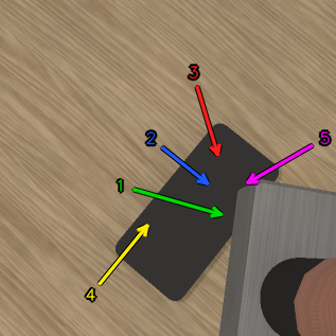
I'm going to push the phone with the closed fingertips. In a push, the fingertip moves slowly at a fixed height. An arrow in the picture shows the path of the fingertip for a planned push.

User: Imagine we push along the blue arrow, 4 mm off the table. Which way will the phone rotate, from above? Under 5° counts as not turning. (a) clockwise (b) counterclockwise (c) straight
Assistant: a
